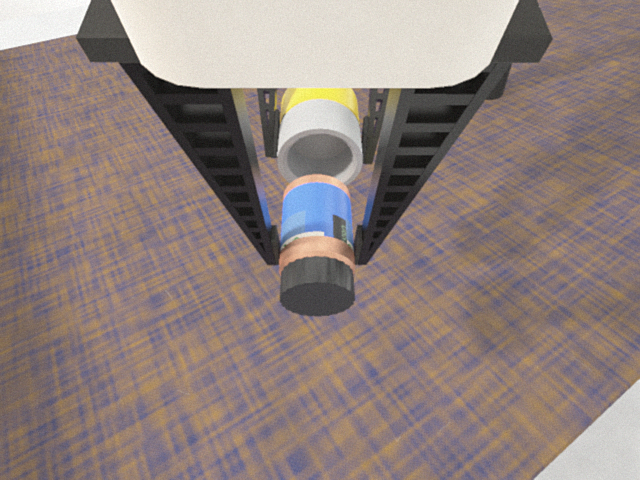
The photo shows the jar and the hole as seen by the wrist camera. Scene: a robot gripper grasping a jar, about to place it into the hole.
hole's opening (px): (319, 163)
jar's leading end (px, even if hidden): (316, 195)
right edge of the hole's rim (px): (353, 163)
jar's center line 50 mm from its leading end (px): (317, 282)
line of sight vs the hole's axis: 43.9°
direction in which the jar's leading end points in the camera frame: [-0.01, -0.83, 0.55]
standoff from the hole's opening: 19 mm
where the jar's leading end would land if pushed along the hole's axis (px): (316, 168)
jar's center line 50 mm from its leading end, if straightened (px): (317, 284)

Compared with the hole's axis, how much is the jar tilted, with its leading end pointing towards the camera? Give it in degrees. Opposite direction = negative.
-1.2

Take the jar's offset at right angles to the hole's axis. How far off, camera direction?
3 mm too far from the camera.

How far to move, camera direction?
3 mm toward the camera.

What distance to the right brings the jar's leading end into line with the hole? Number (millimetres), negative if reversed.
2

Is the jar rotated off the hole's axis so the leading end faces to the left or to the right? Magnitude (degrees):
left, 0.1°

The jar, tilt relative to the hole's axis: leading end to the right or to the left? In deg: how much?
left, 0.1°
